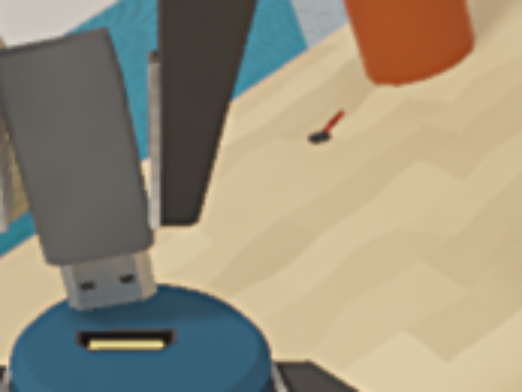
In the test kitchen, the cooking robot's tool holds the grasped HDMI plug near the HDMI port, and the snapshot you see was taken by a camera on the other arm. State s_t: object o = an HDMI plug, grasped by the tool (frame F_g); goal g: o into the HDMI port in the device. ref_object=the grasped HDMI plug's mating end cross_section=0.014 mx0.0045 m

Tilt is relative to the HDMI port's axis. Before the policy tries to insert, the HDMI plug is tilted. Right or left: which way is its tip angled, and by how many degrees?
Right, 10 degrees
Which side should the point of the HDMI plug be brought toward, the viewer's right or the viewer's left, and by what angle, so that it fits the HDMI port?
The viewer's left, 10°
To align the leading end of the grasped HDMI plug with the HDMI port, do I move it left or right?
right
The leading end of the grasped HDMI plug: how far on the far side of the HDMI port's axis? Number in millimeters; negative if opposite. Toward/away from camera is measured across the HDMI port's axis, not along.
+5
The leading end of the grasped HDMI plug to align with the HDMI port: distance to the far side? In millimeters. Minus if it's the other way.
-5
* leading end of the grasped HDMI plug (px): (113, 299)
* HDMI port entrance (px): (125, 340)
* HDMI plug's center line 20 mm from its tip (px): (85, 182)
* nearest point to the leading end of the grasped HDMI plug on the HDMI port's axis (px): (125, 315)
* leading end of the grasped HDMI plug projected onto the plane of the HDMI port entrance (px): (114, 322)
